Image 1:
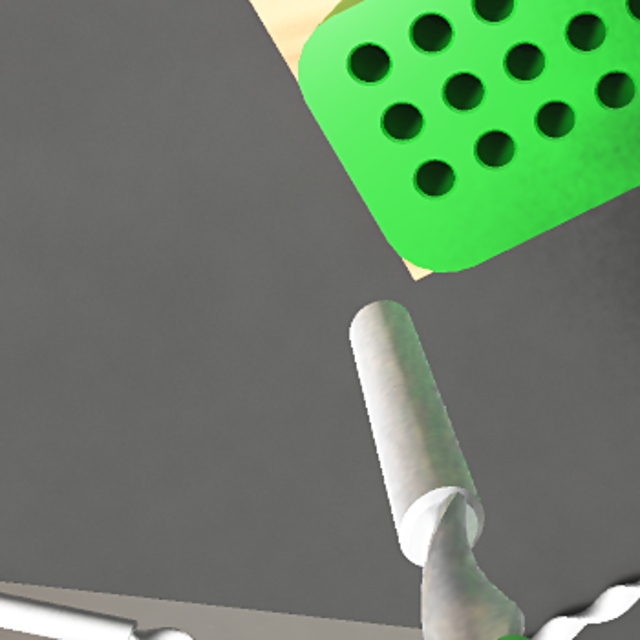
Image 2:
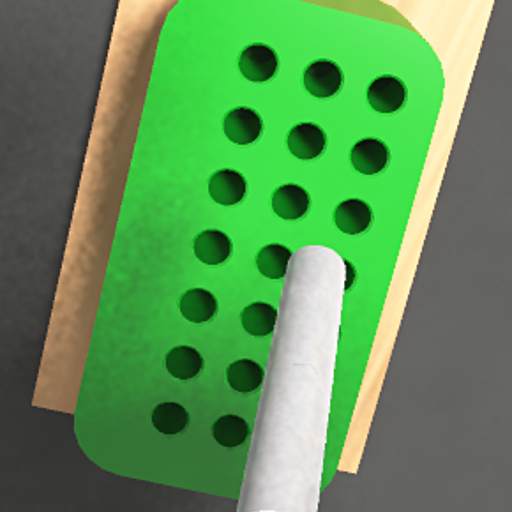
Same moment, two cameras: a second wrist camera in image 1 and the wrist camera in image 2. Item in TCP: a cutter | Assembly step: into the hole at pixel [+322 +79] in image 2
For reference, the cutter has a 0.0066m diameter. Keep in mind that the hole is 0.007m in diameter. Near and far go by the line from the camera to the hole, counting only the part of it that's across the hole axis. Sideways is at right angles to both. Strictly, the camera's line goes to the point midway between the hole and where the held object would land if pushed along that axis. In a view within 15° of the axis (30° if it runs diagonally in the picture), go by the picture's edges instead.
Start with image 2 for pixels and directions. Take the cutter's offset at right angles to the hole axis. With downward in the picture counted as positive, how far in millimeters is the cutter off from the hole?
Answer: +7 mm
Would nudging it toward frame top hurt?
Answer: No
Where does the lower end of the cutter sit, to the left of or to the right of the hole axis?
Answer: left
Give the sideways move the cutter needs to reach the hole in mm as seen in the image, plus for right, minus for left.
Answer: +4 mm
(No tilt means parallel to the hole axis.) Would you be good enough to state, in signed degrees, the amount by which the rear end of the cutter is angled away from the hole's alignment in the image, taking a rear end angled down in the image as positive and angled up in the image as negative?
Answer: +15°
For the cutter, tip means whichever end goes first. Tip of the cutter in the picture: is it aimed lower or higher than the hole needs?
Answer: higher
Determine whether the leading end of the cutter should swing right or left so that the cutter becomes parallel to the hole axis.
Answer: left
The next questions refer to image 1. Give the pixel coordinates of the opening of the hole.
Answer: [402, 122]
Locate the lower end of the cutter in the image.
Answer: [380, 326]
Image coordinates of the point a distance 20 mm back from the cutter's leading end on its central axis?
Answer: [408, 419]
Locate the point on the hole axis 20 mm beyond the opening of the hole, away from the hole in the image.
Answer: [385, 163]
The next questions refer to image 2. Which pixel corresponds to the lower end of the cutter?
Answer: [316, 265]
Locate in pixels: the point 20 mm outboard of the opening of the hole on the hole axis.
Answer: [327, 103]
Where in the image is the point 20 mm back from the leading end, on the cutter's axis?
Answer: [296, 392]
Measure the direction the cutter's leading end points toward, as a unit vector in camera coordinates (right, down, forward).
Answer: [0.10, -0.45, 0.89]
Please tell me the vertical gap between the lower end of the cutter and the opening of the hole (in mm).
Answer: 73 mm
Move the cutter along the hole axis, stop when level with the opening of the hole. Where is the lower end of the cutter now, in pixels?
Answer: [303, 115]
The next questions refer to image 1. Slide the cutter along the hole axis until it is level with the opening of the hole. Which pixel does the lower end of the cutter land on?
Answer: [445, 113]
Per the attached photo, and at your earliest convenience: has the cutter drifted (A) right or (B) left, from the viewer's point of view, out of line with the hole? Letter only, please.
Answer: A
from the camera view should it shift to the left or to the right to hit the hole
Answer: to the left
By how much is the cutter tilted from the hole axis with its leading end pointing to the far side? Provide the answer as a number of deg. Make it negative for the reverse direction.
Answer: +9
